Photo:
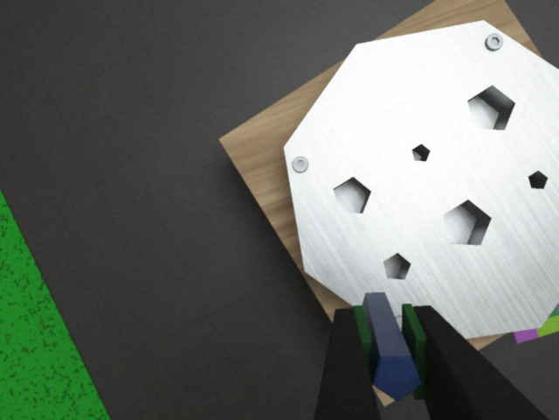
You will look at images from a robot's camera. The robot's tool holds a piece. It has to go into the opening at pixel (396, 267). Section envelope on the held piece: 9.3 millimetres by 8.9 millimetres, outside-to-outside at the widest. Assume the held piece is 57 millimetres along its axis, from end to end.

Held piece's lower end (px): [375, 305]
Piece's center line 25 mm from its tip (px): [382, 328]
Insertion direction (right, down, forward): [0.07, 0.03, 1.00]

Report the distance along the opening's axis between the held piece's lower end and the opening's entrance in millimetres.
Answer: Hard to tell from nearly end-on: roughly 28 to 49 mm. A side view would settle it.
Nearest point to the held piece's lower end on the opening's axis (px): [420, 279]
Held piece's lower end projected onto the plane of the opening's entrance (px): [361, 286]

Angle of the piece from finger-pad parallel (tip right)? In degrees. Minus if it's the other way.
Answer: 4.0

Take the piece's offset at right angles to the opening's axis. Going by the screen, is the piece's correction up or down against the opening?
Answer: The correction is up on the screen.

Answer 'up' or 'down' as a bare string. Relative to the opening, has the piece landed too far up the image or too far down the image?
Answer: down

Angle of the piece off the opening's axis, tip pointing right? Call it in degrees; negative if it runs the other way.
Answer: 3.0

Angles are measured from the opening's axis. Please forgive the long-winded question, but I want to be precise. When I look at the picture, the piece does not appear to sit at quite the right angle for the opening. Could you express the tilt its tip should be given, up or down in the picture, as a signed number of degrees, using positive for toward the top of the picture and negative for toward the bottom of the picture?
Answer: -4.4°
